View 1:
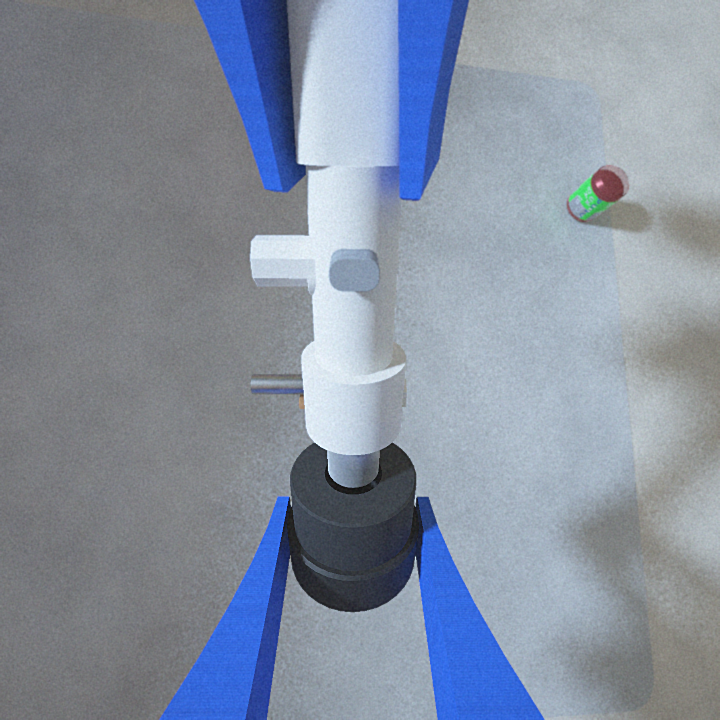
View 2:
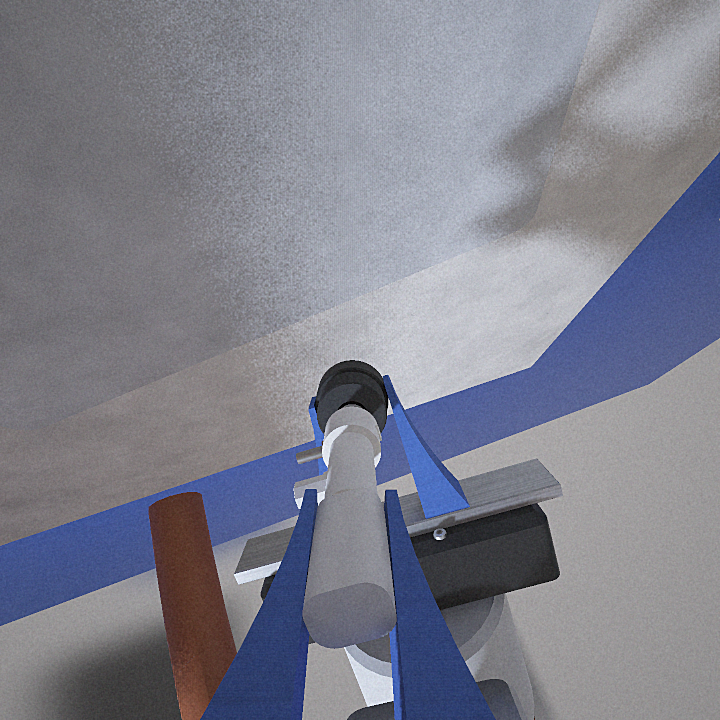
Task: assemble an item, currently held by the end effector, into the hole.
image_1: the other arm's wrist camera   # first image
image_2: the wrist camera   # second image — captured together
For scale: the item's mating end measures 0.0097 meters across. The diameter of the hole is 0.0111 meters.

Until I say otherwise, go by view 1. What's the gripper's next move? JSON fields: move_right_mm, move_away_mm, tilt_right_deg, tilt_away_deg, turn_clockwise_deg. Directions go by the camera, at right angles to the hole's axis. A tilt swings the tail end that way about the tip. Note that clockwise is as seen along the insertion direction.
{"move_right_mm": 0.0, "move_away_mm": 0.0, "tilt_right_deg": 0, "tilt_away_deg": 0, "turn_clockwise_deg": 0}
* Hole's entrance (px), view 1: (353, 472)
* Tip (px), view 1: (353, 469)
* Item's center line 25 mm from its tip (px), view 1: (353, 356)
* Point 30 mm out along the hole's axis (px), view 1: (354, 332)
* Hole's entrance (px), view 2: (352, 416)
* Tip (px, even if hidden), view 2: (352, 416)
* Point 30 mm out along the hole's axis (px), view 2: (351, 459)
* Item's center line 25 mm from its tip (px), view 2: (351, 451)
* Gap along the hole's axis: 0.7 mm
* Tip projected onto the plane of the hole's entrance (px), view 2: (352, 416)
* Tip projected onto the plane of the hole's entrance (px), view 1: (353, 472)
